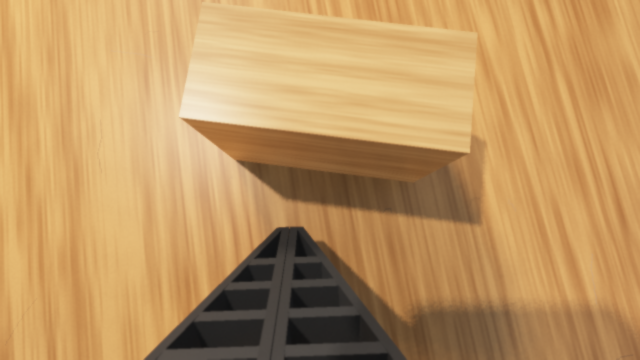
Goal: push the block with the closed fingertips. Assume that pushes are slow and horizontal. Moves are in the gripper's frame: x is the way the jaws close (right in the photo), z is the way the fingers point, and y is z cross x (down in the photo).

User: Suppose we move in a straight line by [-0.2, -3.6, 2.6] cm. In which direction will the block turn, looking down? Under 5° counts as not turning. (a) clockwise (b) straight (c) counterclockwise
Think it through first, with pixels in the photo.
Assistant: The push goes from [292, 249] to [282, 111].
In the photo, it goes mostly up.
The center of mass is at [328, 110]. Projected to the push's height, it's at [328, 124].
The push's line passes left of the center of mass.
Pushing up, left of the center of mass, turns it clockwise.
Answer: a
